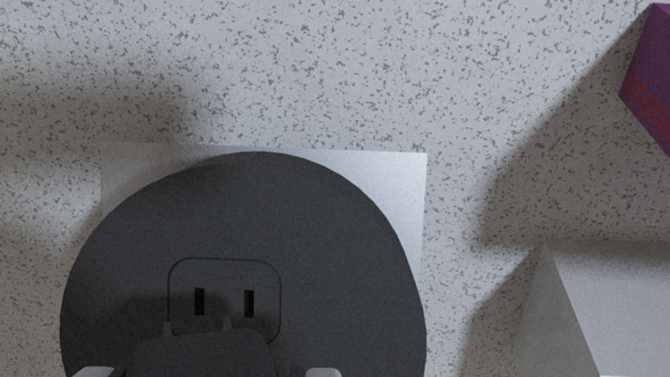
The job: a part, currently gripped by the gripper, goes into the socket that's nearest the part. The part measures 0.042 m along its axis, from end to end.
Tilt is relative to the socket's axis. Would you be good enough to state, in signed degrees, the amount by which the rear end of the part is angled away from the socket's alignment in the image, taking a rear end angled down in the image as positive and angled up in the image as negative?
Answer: +1.9°
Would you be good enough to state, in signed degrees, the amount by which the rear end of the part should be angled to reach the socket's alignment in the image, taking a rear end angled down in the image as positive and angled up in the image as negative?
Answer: -1.9°
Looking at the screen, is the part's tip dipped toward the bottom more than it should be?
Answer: No
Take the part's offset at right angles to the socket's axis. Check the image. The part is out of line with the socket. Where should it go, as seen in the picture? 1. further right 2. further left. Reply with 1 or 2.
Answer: 1
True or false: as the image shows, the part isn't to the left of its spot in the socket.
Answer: False
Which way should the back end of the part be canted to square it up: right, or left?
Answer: It should be canted left.
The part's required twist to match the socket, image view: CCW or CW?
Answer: CW
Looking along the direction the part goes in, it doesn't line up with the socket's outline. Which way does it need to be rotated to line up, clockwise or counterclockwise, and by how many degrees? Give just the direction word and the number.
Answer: clockwise 2.5
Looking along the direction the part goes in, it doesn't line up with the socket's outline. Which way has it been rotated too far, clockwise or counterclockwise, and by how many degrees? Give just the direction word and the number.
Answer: counterclockwise 2.5
